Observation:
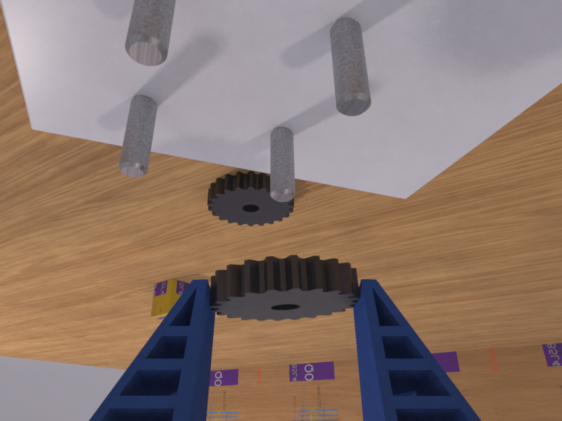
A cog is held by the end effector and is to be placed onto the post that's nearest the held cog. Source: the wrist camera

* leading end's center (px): [283, 278]
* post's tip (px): [282, 197]
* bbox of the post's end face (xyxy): [273, 193, 292, 202]
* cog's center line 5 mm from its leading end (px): [284, 295]
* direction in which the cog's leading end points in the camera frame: [-0.05, -0.91, 0.42]
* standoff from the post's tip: 26.9 mm
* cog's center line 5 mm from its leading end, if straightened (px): [284, 295]
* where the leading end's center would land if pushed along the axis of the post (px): [282, 195]
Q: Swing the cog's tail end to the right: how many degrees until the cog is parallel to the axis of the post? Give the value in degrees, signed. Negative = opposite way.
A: -2
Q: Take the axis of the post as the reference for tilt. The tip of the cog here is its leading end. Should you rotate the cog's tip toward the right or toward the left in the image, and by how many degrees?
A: Toward the right, 2°
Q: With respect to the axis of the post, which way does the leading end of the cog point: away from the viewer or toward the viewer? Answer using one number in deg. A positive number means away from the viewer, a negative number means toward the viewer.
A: -2
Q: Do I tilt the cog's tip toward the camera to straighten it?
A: No.
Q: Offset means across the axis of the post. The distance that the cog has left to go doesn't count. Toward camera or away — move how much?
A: 1.4 mm away from the camera.
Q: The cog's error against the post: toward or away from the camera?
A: Toward
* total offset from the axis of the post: 1.4 mm
